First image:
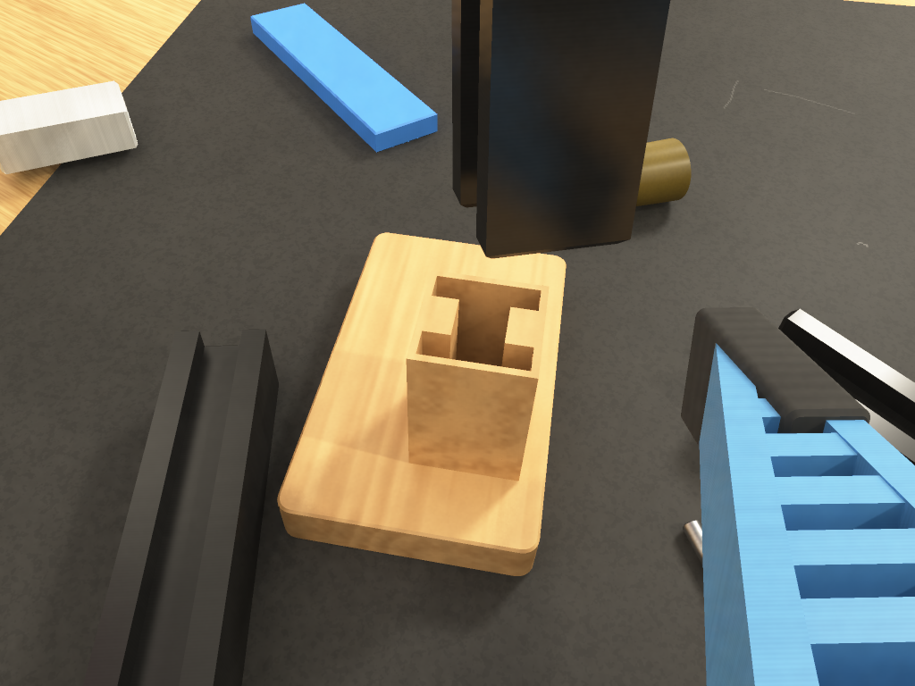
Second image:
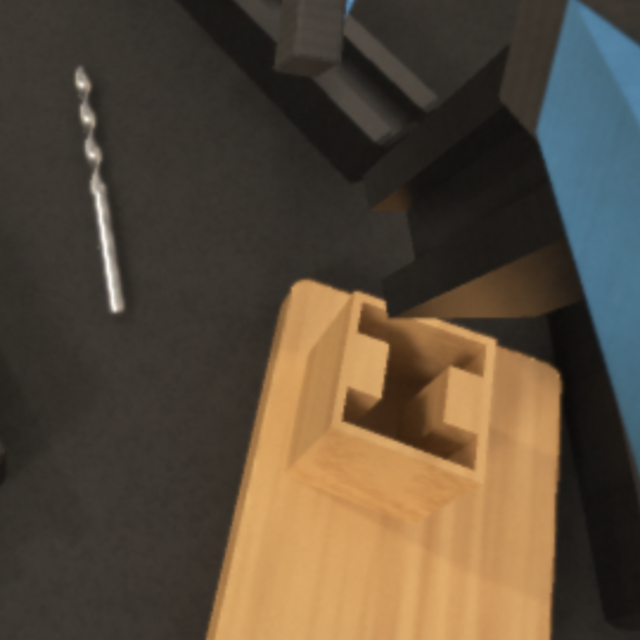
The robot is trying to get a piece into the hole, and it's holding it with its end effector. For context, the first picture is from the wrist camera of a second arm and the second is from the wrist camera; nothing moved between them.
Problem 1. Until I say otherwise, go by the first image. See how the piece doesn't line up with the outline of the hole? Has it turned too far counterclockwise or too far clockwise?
counterclockwise
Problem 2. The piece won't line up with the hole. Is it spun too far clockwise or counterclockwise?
It's spun 21.9° too far counterclockwise.
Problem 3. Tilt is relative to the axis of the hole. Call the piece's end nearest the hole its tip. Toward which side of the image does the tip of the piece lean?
Right
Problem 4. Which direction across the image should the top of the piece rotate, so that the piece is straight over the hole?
Right
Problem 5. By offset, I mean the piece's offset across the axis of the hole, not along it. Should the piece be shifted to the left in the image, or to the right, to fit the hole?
It should be shifted to the left.
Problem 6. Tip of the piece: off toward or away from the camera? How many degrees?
Toward, 10.1°
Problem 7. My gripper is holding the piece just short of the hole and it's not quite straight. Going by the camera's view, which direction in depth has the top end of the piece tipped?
Away from the camera
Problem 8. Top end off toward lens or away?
away
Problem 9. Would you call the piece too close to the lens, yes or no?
Yes
